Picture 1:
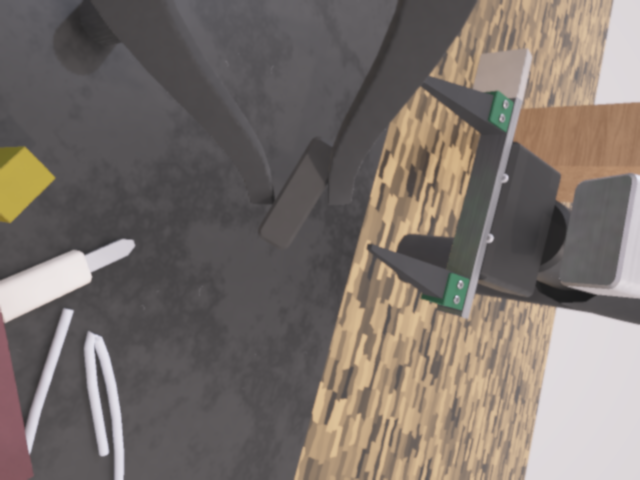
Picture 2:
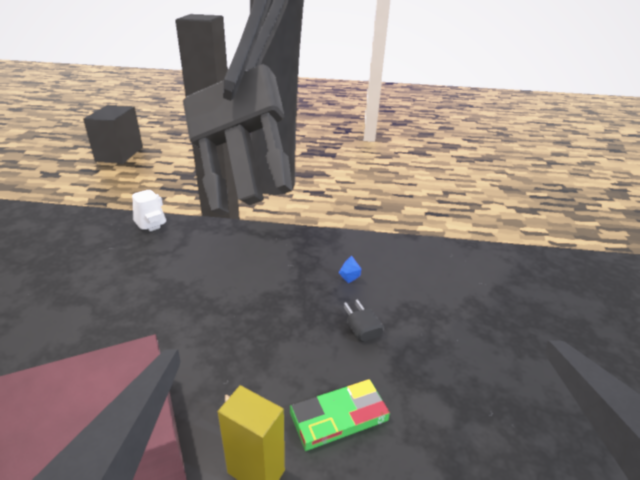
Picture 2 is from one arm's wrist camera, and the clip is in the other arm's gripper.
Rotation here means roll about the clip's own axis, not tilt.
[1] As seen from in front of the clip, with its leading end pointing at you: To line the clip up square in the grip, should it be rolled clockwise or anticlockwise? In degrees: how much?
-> Clockwise, 32°
